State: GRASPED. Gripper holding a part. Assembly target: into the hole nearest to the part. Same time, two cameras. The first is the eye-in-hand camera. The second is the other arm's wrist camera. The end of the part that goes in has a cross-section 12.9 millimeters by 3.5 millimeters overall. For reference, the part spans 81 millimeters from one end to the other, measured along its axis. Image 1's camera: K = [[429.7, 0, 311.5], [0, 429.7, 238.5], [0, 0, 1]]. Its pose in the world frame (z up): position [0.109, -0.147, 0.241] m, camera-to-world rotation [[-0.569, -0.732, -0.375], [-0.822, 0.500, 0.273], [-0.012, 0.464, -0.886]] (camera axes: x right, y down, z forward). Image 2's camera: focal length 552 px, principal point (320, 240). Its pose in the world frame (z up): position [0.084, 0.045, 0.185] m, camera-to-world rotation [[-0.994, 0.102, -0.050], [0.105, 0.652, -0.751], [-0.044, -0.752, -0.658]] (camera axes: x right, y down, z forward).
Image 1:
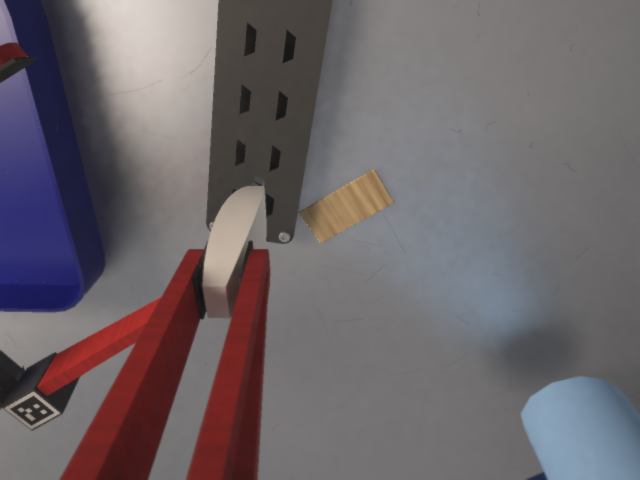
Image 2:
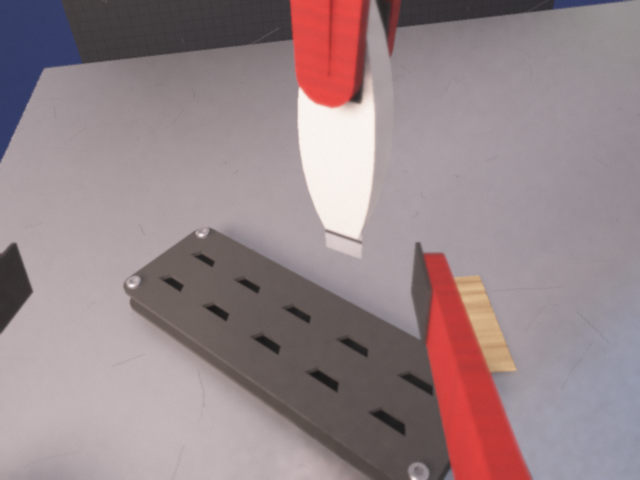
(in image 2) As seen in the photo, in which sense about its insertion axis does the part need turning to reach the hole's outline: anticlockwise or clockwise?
clockwise
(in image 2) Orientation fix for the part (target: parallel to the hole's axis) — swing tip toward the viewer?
yes
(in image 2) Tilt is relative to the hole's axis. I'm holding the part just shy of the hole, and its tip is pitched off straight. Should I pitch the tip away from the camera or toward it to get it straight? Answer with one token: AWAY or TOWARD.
TOWARD
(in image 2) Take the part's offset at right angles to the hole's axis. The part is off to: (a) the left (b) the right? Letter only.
a
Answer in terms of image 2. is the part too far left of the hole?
yes
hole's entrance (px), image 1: (275, 159)
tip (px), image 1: (261, 188)
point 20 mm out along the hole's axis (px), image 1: (271, 171)
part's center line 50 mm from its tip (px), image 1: (238, 246)
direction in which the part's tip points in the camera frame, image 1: [0.05, -0.49, 0.87]
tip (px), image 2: (345, 249)
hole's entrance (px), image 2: (354, 344)
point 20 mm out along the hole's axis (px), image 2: (354, 309)
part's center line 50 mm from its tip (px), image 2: (346, 116)
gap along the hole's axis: 50.3 mm
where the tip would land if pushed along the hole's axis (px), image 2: (347, 345)
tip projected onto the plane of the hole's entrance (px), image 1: (271, 155)
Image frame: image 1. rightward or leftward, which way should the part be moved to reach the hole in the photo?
rightward
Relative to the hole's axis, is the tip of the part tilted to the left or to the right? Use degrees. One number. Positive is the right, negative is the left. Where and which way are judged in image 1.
1
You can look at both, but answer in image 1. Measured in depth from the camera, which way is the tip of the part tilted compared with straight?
Toward the camera
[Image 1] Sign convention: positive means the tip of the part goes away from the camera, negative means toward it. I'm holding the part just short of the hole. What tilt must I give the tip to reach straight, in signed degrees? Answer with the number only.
3
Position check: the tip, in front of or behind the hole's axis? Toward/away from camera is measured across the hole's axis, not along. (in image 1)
in front
